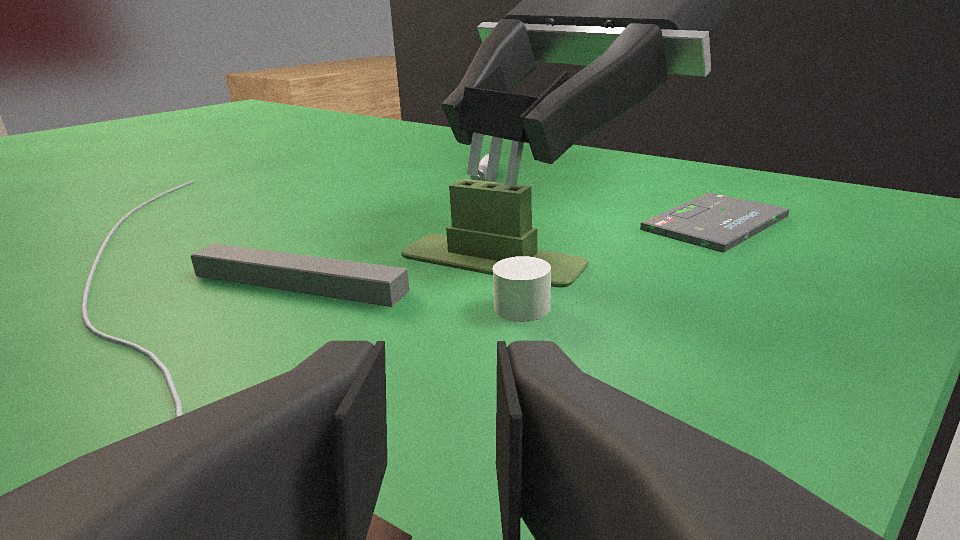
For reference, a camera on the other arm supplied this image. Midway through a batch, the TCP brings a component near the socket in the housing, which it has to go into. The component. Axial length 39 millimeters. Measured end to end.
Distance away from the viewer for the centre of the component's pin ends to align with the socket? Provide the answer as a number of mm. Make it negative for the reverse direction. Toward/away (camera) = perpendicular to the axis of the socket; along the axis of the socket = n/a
+0.9
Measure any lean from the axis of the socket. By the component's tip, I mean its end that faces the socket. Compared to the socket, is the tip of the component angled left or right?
Left.
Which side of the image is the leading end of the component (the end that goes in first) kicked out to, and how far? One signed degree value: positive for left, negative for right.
11°
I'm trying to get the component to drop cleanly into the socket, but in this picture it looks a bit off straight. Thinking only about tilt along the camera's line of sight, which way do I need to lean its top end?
Toward the camera
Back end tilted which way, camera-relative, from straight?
Away from the camera.
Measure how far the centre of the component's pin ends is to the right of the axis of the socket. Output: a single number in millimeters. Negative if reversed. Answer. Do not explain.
+0.6
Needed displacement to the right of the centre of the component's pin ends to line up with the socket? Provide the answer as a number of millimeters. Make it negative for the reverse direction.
-0.6
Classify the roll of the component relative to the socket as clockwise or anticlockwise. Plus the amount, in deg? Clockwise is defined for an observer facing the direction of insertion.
clockwise, 15°
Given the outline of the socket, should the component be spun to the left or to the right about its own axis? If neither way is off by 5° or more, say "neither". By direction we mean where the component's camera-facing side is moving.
right
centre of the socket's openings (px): (489, 185)
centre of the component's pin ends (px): (490, 180)
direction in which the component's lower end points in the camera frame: [-0.15, 0.95, 0.28]
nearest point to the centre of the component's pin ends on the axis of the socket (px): (489, 179)
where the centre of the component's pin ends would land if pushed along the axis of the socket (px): (491, 186)
